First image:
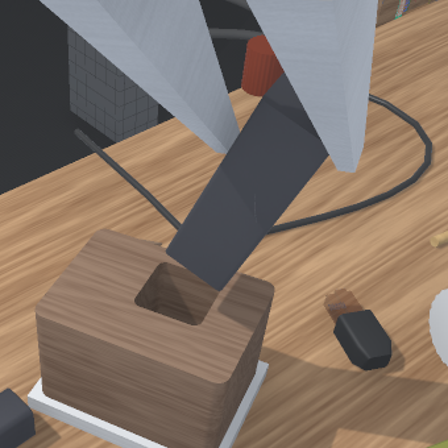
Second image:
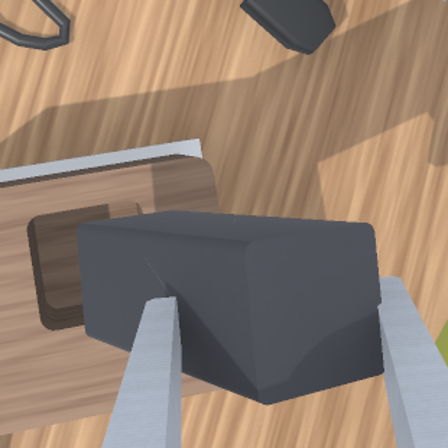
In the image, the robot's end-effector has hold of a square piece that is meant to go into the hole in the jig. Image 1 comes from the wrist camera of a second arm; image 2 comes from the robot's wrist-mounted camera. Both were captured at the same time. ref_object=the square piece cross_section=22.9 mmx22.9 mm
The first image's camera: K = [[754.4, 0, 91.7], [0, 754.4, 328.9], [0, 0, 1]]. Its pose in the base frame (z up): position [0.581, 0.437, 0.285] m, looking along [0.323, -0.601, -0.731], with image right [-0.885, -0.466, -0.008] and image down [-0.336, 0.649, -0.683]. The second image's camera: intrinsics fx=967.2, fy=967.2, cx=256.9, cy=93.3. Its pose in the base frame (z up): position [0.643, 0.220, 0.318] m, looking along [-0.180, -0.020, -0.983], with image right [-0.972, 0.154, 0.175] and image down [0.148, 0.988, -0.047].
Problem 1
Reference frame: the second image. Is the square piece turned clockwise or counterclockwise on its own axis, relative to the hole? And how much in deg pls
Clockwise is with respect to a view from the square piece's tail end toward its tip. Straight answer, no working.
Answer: clockwise, 4 degrees
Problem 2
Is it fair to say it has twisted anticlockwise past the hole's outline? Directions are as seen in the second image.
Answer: No
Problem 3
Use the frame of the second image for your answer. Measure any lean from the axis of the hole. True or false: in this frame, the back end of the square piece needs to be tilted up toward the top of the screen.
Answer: False
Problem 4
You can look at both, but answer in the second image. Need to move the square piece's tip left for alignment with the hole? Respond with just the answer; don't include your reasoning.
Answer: yes
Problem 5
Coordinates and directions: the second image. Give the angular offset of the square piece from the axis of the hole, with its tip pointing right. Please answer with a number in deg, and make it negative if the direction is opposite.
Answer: -21
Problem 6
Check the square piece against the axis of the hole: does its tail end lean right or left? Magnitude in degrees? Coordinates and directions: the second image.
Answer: right, 21 degrees
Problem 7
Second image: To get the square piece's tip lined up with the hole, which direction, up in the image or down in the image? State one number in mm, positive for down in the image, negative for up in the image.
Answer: 1.2
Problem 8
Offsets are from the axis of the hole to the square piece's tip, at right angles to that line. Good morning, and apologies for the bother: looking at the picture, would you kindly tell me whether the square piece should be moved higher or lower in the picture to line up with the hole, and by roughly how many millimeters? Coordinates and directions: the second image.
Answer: Lower, by 1.2 mm
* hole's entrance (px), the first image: [179, 292]
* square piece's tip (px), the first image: [206, 252]
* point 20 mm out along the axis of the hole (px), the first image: [183, 250]
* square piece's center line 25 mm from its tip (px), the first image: [240, 205]
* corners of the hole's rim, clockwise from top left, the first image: [161, 260], [225, 282], [198, 327], [131, 303]
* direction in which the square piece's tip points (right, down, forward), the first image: [-0.29, 0.51, 0.81]
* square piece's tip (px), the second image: [133, 272]
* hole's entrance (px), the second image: [92, 264]
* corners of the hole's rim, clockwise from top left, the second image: [24, 217], [140, 198], [157, 311], [42, 333]
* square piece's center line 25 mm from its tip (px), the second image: [188, 283]
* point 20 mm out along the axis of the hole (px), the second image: [92, 277]
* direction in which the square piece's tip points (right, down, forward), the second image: [-0.51, 0.07, 0.86]
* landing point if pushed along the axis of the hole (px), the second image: [128, 258]
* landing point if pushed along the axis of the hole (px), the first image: [200, 300]
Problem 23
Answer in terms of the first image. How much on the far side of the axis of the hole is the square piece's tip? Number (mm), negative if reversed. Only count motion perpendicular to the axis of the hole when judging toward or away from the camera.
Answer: -2.7
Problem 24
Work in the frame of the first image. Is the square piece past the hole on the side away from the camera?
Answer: No
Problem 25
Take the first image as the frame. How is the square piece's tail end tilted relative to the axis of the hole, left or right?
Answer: right
